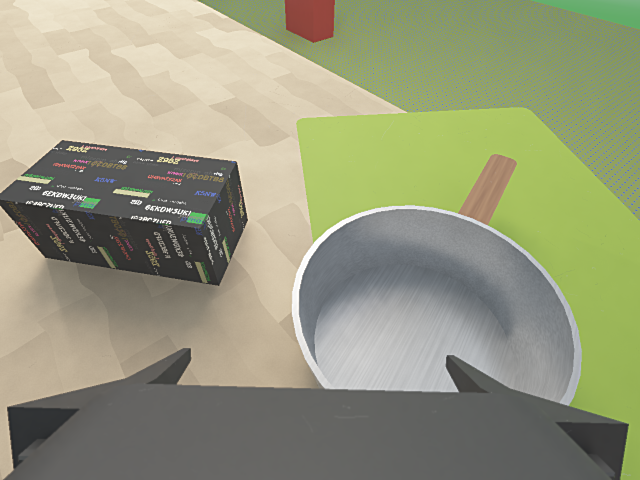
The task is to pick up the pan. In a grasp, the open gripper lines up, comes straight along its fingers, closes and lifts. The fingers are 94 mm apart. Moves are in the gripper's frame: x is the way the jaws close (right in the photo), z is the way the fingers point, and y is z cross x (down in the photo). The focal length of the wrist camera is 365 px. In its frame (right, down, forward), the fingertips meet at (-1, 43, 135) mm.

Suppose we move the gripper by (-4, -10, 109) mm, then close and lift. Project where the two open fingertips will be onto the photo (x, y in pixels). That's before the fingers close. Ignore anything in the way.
(243, 264) and (385, 268)

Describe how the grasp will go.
It swings in the fingers, since they grip too far from its center of mass.

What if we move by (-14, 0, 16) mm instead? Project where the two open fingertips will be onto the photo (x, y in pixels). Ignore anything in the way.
(171, 335) and (399, 342)

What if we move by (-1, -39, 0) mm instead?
(184, 249) and (450, 255)

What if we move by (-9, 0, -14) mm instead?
(147, 372) and (431, 379)

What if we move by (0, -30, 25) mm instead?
(209, 260) and (430, 266)

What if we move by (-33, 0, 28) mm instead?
(138, 323) and (350, 329)

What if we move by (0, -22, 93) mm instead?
(244, 251) and (397, 255)

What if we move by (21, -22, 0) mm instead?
(246, 296) and (507, 303)
